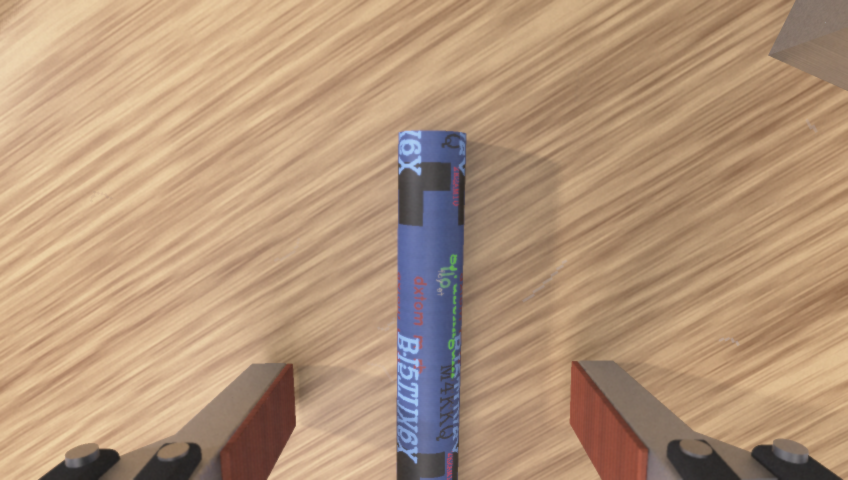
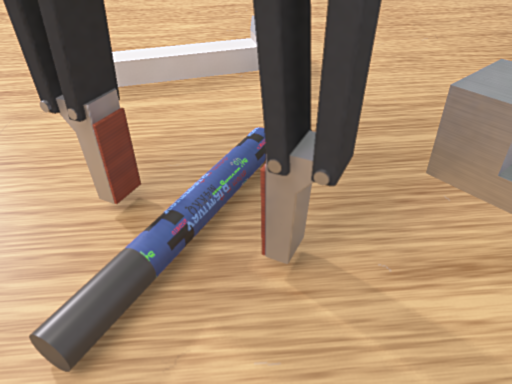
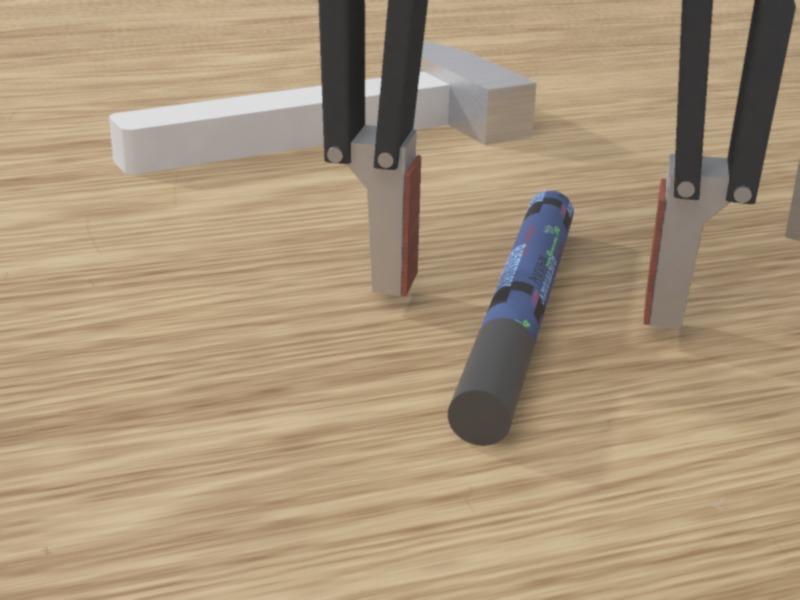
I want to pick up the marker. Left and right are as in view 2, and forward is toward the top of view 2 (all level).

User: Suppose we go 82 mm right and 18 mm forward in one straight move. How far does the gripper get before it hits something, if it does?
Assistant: About 36 mm
